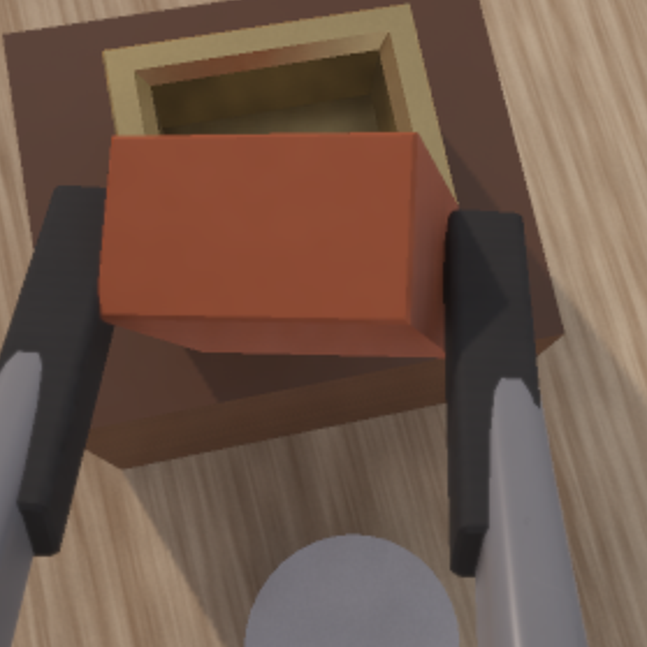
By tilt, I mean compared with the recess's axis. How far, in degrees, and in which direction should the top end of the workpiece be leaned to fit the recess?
15.6° to the right
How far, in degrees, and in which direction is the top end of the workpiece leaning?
15.6° to the left
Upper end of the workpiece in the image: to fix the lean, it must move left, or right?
right
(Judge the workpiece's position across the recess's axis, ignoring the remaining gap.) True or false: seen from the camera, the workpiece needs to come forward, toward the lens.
False
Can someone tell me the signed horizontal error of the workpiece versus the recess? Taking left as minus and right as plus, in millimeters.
+8 mm
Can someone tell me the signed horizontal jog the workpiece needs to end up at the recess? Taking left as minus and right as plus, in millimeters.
-8 mm
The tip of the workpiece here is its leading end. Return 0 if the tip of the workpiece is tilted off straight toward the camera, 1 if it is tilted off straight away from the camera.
1
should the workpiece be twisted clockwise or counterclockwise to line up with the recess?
counterclockwise
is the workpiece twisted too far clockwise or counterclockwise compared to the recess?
clockwise
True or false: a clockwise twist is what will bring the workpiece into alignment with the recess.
False
